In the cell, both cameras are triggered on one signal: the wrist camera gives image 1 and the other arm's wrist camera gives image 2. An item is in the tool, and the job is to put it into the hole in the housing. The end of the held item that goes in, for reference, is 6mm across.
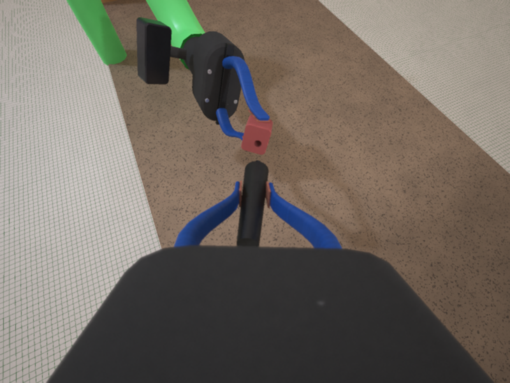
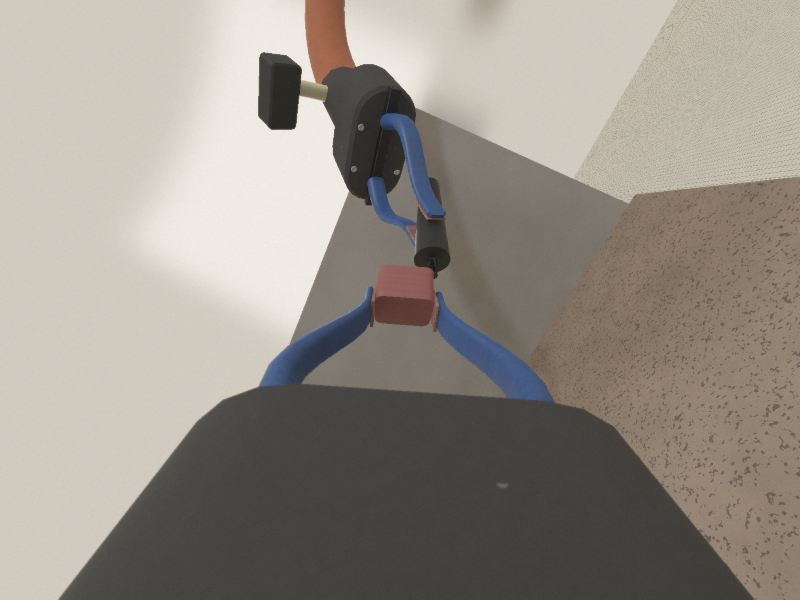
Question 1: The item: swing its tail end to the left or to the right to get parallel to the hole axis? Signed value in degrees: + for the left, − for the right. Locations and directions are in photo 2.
-1

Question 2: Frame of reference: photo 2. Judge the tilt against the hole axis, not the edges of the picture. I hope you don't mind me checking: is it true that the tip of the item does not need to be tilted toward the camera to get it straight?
Yes

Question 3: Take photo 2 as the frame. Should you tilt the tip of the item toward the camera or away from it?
away

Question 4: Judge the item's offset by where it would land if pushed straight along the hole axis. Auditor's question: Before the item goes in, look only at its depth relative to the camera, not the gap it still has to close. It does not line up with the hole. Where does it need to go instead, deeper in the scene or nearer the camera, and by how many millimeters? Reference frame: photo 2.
Nearer the camera, 6 mm

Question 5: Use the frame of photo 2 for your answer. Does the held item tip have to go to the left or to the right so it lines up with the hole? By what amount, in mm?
13 mm left
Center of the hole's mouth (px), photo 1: (257, 143)
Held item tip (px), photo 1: (257, 162)
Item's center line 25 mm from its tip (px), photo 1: (255, 179)
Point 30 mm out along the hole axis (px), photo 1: (253, 162)
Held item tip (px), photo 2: (432, 276)
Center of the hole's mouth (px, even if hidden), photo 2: (409, 283)
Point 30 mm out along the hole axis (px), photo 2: (410, 243)
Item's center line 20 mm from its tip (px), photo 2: (431, 251)
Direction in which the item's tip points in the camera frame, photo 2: [-0.04, 0.76, -0.65]
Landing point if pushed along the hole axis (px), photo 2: (432, 290)
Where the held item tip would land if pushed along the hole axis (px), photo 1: (258, 156)
